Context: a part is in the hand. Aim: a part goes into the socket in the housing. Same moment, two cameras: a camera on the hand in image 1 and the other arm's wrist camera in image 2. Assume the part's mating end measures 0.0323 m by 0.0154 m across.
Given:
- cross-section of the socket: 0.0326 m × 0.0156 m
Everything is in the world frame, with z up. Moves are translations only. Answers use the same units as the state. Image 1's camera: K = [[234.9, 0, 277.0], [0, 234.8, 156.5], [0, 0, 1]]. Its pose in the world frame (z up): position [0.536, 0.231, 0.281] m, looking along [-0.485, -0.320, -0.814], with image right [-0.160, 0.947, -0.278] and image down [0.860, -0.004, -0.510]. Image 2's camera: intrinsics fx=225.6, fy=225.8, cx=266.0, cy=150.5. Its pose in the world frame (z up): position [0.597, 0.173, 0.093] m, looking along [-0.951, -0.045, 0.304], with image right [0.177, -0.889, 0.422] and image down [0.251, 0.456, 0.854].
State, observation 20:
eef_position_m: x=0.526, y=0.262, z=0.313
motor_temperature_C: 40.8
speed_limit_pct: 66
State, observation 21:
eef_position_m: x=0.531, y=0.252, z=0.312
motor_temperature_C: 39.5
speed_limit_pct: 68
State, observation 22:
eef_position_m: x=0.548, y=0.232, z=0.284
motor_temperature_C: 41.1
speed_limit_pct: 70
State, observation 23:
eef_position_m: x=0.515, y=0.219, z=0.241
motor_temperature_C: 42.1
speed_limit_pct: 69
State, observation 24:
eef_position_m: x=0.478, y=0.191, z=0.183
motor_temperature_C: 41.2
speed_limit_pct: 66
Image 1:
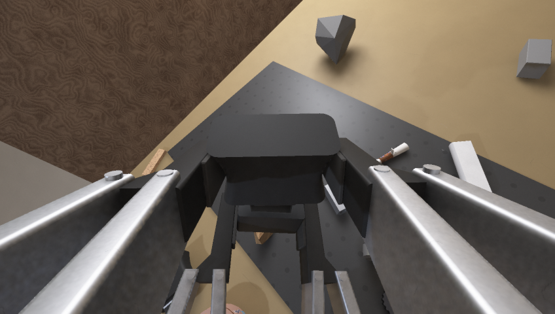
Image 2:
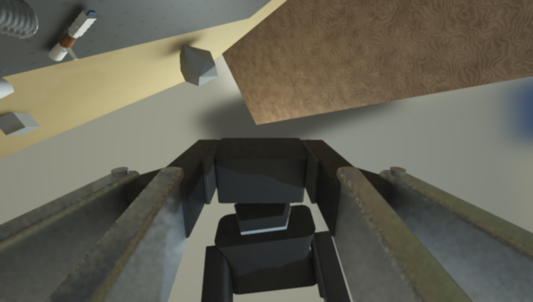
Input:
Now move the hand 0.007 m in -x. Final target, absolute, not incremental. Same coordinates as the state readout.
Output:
x=0.471, y=0.191, z=0.183
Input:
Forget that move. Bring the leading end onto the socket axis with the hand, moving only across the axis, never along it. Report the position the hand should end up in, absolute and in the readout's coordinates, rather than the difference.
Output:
x=0.476, y=0.190, z=0.183
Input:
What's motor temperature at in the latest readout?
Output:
41.2 C
